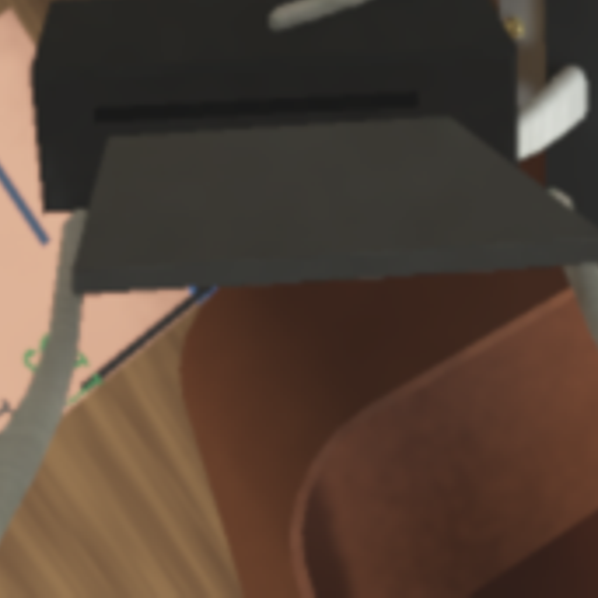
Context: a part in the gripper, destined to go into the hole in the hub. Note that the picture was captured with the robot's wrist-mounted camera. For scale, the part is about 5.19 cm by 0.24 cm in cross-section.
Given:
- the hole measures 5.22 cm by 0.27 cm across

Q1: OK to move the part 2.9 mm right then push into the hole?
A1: No. That move goes the wrong way. Tilt the part's back end 3 degrees left and 18 degrees away from the camera, pivoting on its leading end. Shift the part 2.9 mm left. Then guide it straight in.
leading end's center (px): (279, 134)
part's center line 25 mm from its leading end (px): (296, 171)
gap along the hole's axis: 9.4 mm
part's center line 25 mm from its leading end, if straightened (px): (293, 230)
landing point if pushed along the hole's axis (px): (275, 105)
